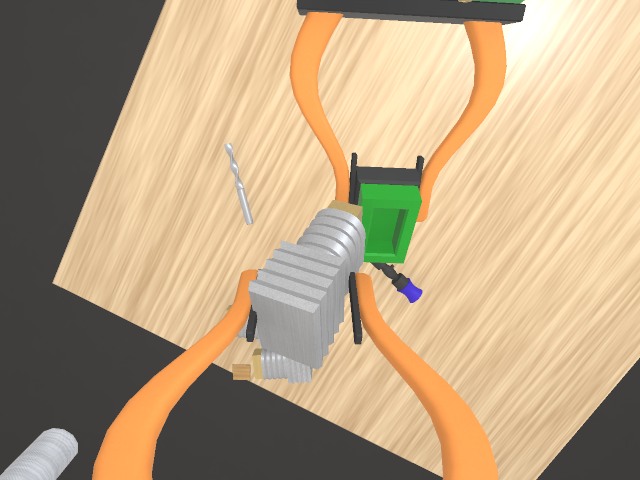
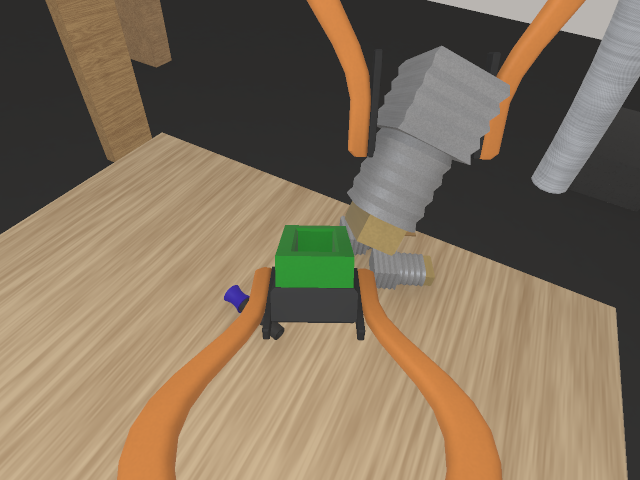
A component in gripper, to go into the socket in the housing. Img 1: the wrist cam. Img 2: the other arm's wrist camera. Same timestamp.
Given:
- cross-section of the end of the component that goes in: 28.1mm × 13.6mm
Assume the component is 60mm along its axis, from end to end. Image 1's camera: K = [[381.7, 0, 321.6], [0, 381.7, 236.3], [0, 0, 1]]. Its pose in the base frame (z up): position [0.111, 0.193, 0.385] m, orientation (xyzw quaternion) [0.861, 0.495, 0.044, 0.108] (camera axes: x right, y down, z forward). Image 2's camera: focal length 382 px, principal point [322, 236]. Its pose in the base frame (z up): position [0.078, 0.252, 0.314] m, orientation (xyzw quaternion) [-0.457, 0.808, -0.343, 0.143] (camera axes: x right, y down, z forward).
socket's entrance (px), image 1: [384, 233]
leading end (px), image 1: [347, 227]
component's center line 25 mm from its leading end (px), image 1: [325, 263]
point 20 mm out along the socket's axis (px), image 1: [390, 265]
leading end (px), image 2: [366, 235]
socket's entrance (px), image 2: [315, 238]
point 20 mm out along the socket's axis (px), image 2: [316, 185]
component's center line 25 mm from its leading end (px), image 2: [399, 172]
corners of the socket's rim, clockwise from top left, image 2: [297, 228], [332, 229], [336, 251], [293, 250]
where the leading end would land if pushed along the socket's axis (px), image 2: [365, 244]
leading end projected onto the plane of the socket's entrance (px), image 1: [347, 222]

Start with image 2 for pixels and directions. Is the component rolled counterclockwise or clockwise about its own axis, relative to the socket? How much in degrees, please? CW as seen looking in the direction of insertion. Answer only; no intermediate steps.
4.8 degrees counterclockwise

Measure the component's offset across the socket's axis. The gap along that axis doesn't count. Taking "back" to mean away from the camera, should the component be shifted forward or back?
back

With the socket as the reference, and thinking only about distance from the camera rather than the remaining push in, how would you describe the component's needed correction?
Further from the camera

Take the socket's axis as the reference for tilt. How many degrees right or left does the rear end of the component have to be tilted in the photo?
24.0° left.

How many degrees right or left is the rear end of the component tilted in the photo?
24.0° right.

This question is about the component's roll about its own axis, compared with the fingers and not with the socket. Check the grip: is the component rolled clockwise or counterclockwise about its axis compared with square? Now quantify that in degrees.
4.7 degrees counterclockwise

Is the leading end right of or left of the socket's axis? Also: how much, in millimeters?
18.7 mm right

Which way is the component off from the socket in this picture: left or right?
right

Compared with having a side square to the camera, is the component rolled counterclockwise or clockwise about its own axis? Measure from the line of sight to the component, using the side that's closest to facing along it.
counterclockwise
